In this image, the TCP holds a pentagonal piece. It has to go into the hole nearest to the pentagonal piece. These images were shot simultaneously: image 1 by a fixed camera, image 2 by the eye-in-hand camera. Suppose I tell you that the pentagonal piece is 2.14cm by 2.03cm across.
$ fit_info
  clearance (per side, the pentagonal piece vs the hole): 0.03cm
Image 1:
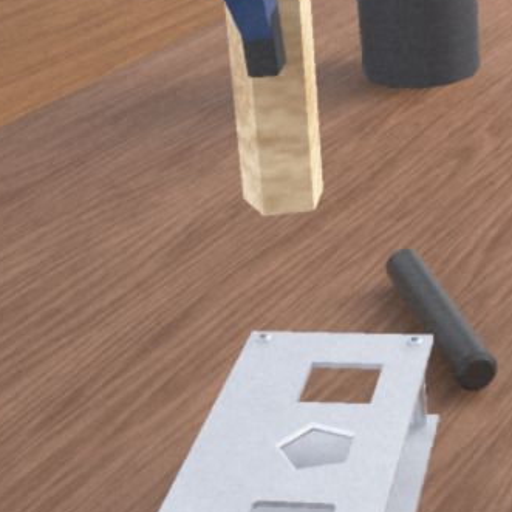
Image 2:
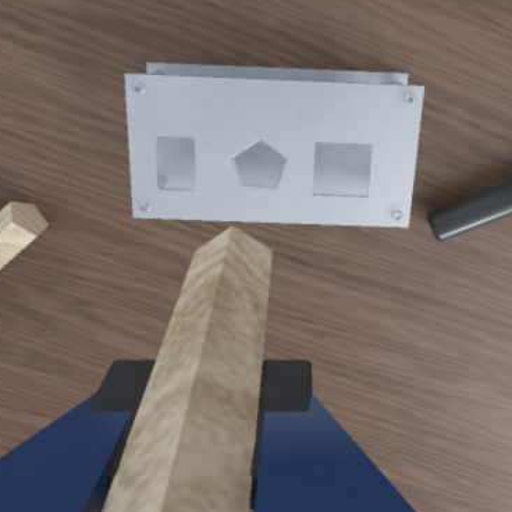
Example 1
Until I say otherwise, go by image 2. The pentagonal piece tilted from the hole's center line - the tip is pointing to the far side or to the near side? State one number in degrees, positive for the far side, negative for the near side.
-2
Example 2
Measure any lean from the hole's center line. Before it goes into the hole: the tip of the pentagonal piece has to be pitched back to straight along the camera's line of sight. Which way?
Away from the lens
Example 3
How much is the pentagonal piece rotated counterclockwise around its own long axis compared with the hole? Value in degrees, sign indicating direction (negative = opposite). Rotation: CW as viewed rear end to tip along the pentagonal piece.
+3
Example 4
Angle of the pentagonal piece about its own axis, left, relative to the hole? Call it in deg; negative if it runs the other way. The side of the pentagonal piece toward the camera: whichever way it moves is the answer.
+3
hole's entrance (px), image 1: (316, 445)
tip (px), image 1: (284, 199)
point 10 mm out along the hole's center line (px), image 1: (313, 417)
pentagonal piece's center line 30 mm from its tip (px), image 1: (276, 92)
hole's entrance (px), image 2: (259, 167)
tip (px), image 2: (234, 261)
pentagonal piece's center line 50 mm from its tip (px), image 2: (204, 400)
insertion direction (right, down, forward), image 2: [-0.01, -0.30, 0.95]
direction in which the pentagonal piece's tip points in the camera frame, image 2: [-0.01, -0.34, 0.94]
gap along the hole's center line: 81.1 mm
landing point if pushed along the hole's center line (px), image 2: (255, 166)
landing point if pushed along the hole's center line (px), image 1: (315, 448)
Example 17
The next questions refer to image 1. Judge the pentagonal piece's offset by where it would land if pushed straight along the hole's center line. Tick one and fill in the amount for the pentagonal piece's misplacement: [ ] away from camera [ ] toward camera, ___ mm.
Toward camera, 1.4 mm
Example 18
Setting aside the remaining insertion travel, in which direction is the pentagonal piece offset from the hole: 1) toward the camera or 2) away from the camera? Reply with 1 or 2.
1
